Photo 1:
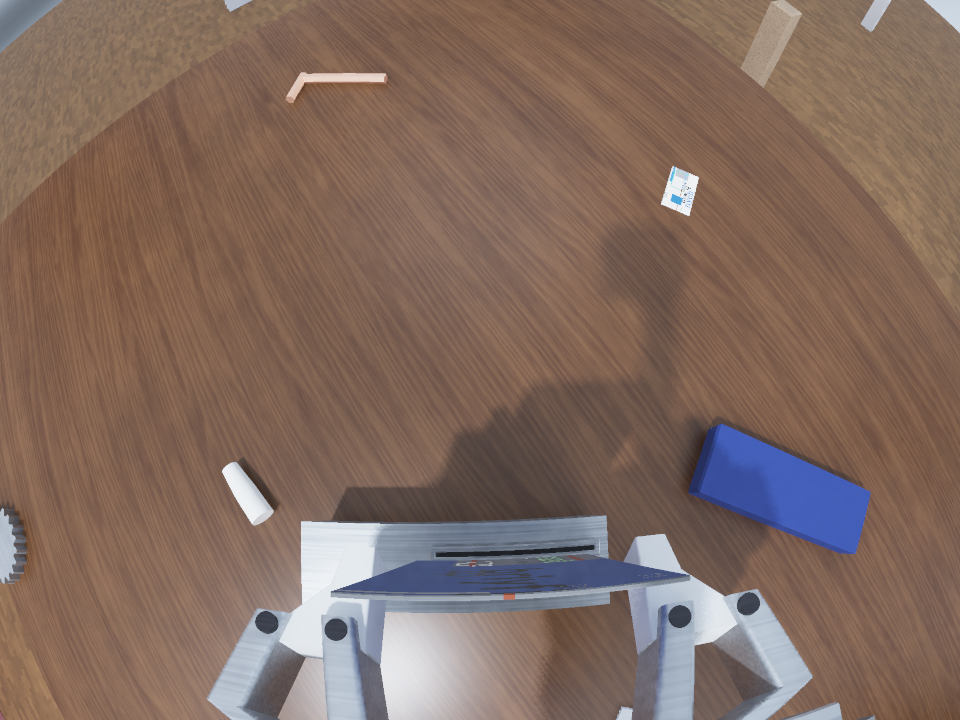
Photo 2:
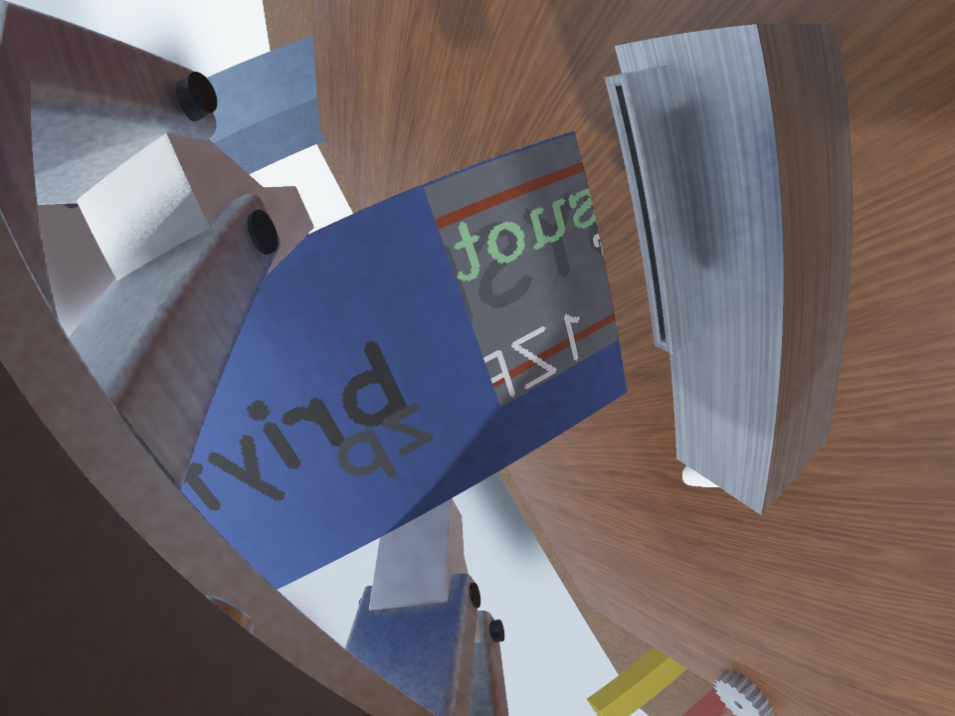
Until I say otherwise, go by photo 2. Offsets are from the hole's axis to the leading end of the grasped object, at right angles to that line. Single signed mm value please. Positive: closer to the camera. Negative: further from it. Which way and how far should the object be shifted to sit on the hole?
1.3
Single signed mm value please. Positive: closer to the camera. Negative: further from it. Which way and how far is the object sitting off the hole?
-1.3
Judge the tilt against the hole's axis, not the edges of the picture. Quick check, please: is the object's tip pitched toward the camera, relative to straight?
Yes
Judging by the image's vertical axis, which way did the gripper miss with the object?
Down
